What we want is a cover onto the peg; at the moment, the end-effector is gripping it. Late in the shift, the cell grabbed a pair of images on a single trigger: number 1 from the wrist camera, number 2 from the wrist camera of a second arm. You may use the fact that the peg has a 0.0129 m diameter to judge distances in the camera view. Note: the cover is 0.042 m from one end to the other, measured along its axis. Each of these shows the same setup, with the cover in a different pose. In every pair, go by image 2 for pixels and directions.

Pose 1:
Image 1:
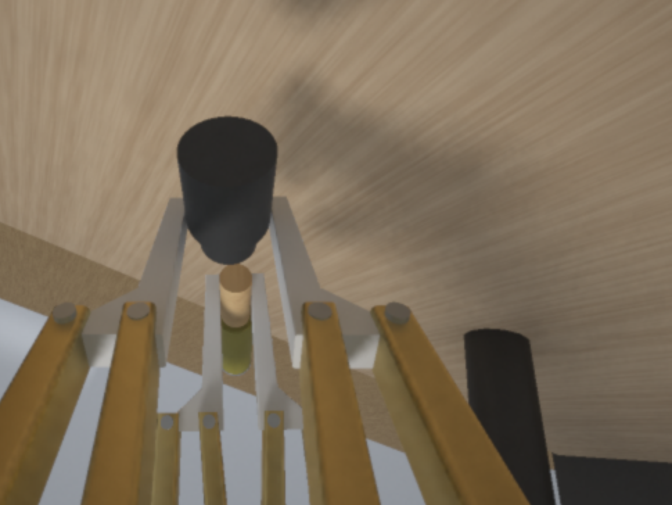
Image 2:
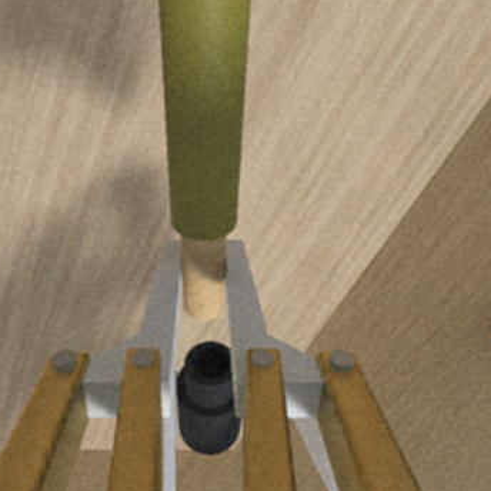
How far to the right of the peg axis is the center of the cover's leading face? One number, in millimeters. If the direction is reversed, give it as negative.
2.7

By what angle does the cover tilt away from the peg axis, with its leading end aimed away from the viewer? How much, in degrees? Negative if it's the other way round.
0
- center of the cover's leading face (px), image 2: [210, 362]
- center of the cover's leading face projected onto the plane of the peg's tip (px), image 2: [212, 308]

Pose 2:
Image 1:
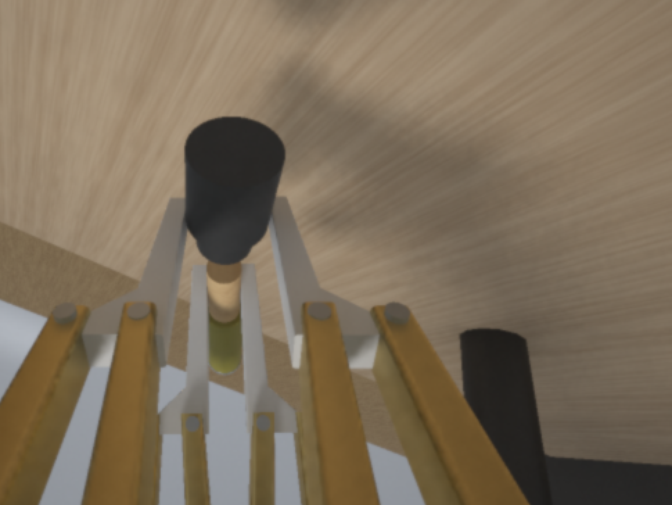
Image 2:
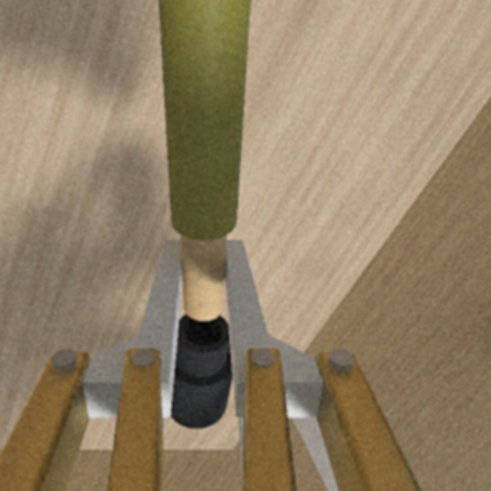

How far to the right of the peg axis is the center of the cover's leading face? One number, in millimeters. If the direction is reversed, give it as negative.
-0.1

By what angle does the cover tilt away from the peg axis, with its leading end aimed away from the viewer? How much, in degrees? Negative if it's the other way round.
0
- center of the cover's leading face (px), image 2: [203, 329]
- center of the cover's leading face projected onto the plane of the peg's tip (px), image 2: [203, 300]
